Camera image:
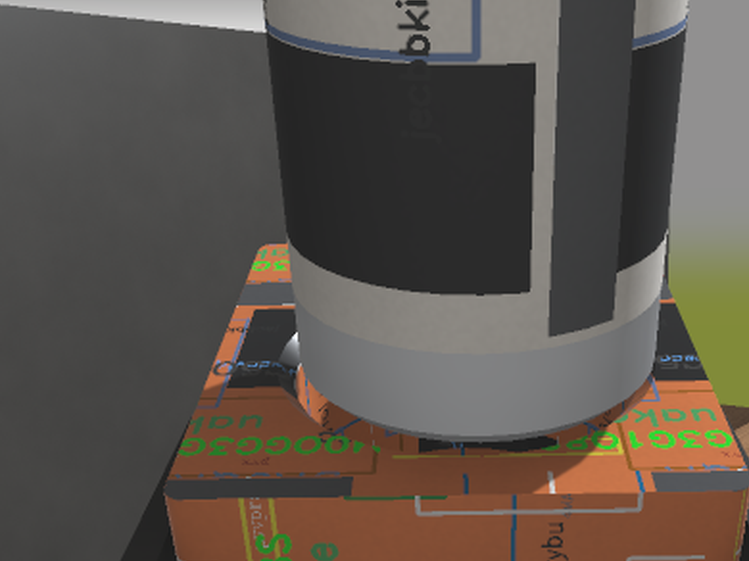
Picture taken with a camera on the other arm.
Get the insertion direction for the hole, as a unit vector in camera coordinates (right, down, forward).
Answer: [0.01, 0.84, 0.54]
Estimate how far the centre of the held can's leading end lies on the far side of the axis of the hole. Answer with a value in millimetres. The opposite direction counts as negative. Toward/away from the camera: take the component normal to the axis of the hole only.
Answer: -6
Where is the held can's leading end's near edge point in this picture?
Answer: [478, 442]
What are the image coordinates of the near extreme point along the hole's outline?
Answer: [465, 447]
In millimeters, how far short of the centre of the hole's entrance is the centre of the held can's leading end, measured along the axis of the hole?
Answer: 3 mm
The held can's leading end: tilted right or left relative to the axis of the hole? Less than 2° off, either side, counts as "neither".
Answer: neither
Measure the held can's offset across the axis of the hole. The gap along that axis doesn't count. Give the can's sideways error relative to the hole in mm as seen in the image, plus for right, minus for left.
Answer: +1 mm
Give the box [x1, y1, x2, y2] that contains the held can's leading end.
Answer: [318, 295, 636, 441]
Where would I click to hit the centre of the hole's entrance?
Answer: [466, 356]
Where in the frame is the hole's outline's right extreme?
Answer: [637, 355]
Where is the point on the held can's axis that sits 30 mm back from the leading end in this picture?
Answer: [475, 114]
